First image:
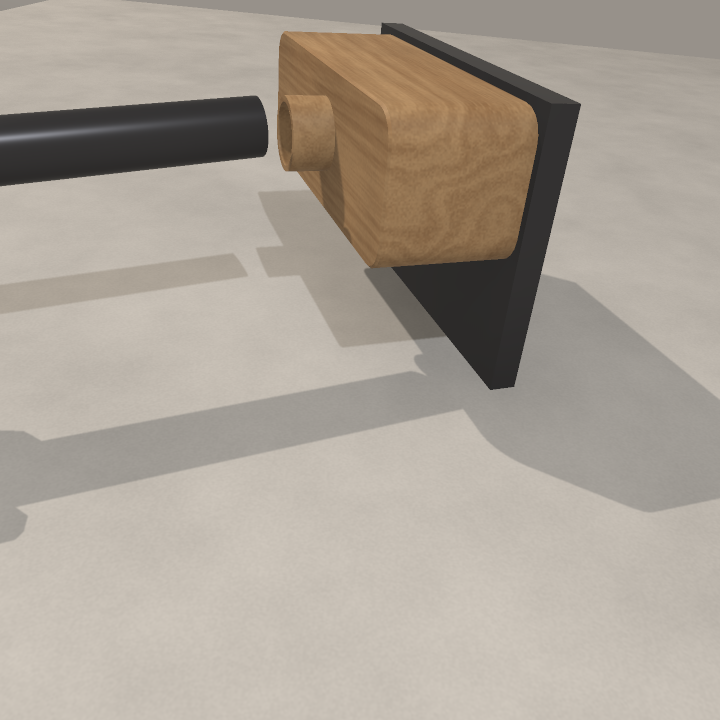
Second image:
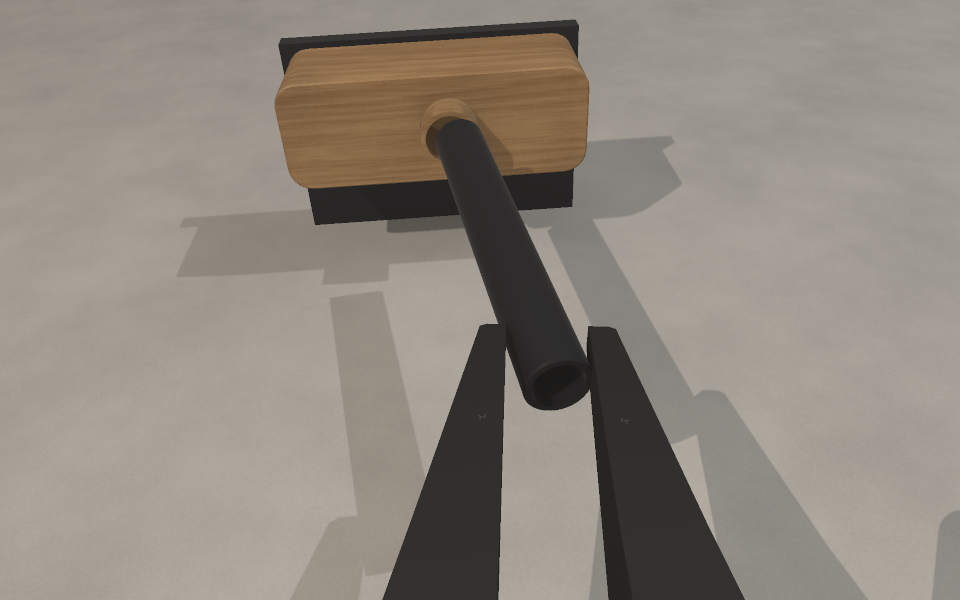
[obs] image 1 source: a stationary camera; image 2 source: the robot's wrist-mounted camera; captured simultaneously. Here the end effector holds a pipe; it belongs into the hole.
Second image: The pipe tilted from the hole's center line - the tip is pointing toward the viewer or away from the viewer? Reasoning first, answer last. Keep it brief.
If it were straight, the pipe would be seen about 25° from end-on
It's seen about 28° from end-on
Its tail end leans 28 - 25 = 3° away from the viewer, so its tip points toward the viewer
So: toward

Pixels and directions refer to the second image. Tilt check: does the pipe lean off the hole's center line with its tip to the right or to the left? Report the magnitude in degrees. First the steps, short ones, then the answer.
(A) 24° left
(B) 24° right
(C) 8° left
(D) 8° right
Tip at (459, 141)
50 mm back along its center line: (492, 223)
If it were straight, that would be at (467, 219)
The difference has a component of 25.2 px to the right
At about 3.67 px/mm, that's 25.2 / 3.67 = 6.9 mm
Its tail end leans asin(6.9 / 50) = 8° that way, so its tip points to the left
So: C

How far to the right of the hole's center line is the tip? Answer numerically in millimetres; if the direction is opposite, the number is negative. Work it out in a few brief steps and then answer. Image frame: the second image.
Tip at (459, 141), hole at (450, 139)
Gap along the axis ≈ 7.8 mm
Pushed straight in, it lands at (458, 131)
Its miss has a component of 8.6 px to the right
Scale that way ≈ 2.99 px/mm
Offset = 8.6 / 2.99 = 2.9 mm
So: 2.9

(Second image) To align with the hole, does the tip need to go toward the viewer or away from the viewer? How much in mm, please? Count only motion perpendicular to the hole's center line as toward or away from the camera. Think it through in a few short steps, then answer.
The second image: tip at (459, 141), hole at (450, 139)
The first image: tip at (258, 126), hole at (284, 134)
Let g be the gap along the axis, d the offset away from the second image's camera, and s the offset to the right in the second image
s ≈ 2.9 mm
In the second image it looks 0.7 mm out along the axis: 0.41 g + 0.91 d - 0.01 s = 0.7
In the first image it looks 6.8 mm out along the axis: 0.97 g + 0.06 d - 0.22 s = 6.8
Solving: g = 7.8 mm, d = -2.7 mm
So: 2.7 mm away
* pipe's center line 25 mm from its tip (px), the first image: (163, 135)
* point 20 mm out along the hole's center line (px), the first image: (210, 134)
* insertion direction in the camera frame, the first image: [0.95, -0.11, 0.30]
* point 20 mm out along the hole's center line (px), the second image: (452, 166)
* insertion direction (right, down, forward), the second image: [-0.07, -0.60, 0.80]
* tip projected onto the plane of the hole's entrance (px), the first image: (287, 126)

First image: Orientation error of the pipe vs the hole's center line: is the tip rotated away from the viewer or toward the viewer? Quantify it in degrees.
7° away

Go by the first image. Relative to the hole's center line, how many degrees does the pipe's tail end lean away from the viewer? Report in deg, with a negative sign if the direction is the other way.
-7
